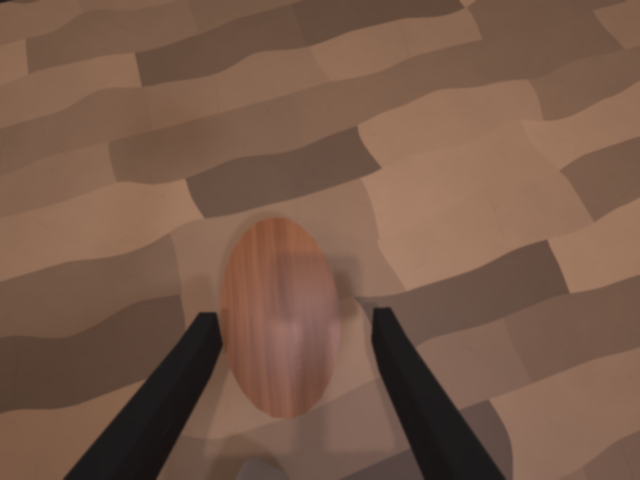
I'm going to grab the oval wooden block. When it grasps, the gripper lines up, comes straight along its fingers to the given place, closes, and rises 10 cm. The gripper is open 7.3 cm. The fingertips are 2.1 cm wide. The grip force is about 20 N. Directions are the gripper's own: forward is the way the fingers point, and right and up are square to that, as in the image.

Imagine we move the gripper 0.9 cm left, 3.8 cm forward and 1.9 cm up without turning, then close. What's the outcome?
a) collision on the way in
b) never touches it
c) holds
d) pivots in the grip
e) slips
c
